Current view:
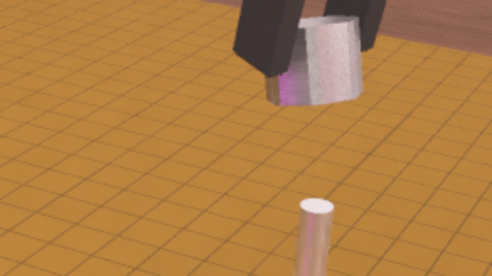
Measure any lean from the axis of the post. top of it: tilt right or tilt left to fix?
right
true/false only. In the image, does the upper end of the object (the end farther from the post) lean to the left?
true
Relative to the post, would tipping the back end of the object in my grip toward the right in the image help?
Yes
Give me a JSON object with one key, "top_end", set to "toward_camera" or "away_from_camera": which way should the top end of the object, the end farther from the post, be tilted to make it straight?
{"top_end": "toward_camera"}
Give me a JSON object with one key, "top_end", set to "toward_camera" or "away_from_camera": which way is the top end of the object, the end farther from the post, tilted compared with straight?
{"top_end": "away_from_camera"}
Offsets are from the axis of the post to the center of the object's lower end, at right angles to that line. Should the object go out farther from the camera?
Yes
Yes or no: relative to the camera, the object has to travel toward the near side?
No
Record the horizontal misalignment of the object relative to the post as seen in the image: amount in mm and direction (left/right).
3.2 mm left
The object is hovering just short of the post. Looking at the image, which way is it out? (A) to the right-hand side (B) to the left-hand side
B
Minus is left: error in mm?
-3.2 mm
